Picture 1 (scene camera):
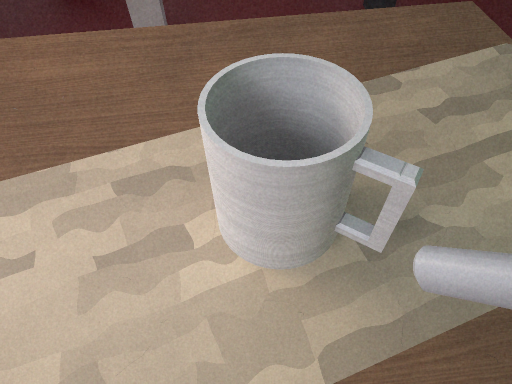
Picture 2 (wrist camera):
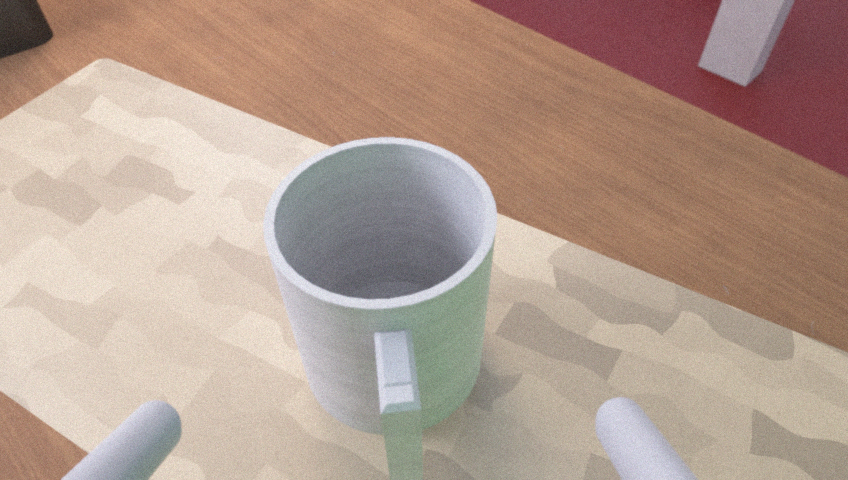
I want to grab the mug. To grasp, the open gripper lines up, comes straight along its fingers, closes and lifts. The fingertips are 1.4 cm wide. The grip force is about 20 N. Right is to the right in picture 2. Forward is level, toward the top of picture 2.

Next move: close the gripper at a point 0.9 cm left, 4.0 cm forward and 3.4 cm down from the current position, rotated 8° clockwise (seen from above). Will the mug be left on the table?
No.
